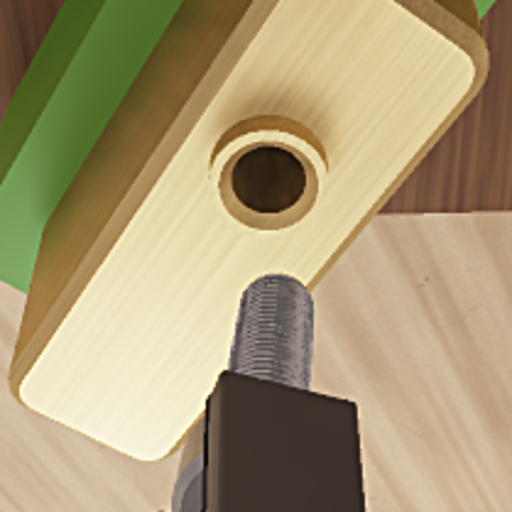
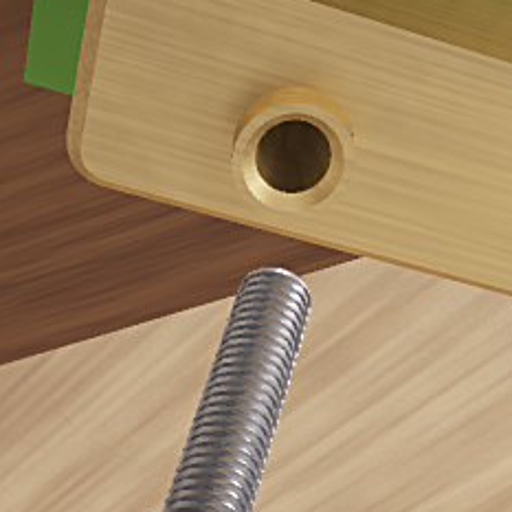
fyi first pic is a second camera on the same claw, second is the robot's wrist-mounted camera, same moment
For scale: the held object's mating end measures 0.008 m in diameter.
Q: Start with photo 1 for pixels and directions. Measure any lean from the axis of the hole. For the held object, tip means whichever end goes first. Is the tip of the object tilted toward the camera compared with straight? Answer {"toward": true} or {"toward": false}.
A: {"toward": false}
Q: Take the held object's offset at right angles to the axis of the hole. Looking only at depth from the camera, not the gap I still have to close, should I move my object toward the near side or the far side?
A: Toward the far side.
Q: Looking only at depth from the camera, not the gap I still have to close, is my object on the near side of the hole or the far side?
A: It's on the near side.
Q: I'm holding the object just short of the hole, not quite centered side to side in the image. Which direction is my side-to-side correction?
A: Leftward.
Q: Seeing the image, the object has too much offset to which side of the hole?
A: The right
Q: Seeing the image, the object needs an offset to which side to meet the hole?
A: The left
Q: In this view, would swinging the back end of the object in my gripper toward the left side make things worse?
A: Yes
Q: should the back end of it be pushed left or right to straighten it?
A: right
